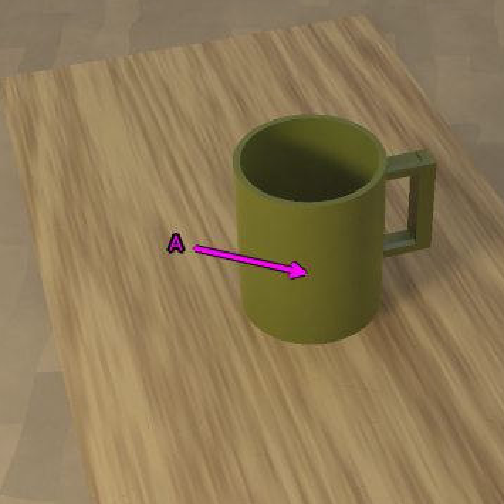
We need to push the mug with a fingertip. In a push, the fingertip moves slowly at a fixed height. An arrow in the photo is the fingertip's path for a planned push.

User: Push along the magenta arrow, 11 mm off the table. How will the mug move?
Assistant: It slides along with almost no turn.
